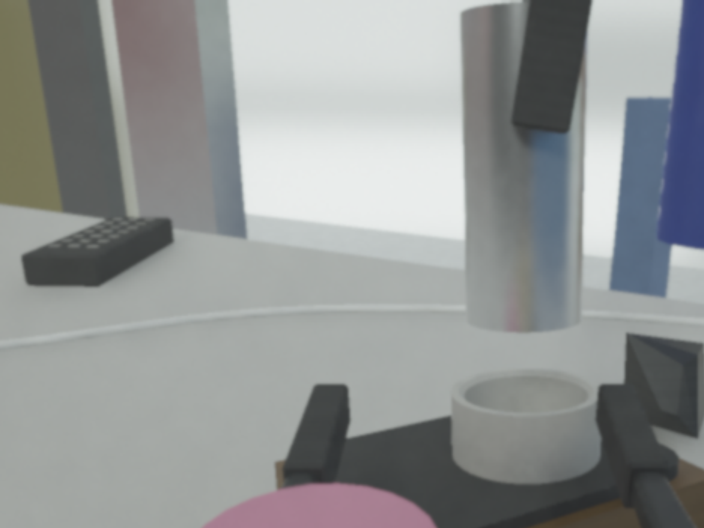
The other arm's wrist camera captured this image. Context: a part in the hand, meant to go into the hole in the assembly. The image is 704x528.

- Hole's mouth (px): (525, 389)
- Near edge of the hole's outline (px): (525, 411)
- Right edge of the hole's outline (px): (588, 389)
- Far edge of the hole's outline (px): (525, 371)
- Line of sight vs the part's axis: 77°
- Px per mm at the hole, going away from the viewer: 1.7

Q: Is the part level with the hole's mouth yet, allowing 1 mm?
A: No
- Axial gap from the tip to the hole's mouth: 17.3 mm
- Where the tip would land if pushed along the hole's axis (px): (523, 422)

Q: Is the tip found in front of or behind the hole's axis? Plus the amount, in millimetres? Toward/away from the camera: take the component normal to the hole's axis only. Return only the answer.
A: In front, 16.8 mm

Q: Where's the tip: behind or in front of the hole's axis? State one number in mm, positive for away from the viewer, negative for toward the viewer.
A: -16.8

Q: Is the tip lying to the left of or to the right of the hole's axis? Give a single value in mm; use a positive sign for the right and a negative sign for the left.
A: -0.4

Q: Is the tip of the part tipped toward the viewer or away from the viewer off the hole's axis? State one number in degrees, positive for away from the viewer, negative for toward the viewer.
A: 0
